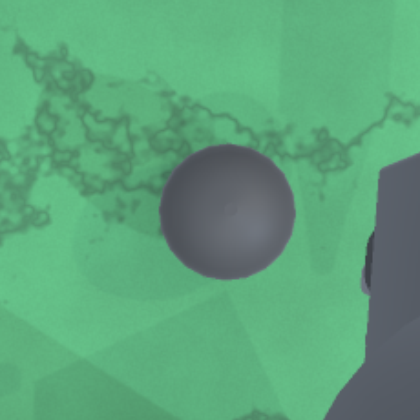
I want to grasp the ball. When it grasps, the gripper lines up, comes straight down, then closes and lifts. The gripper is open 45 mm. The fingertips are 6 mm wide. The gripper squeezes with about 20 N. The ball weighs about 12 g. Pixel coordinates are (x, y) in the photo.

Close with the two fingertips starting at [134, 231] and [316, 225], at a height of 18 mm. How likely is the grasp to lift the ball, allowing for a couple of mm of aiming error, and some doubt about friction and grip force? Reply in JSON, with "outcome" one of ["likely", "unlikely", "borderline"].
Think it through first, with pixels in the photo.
Way in: clear.
The fingers overlap it by 15 mm from their tips.
Width at the pads: 31 mm
Once gripped, the pads press on it about 15° from head-on.
Weight: about 12 g
Center of mass: [227, 212], 4 mm horizontally from the middle of where it's gripped
The pads can hold that.
Answer: {"outcome": "likely"}
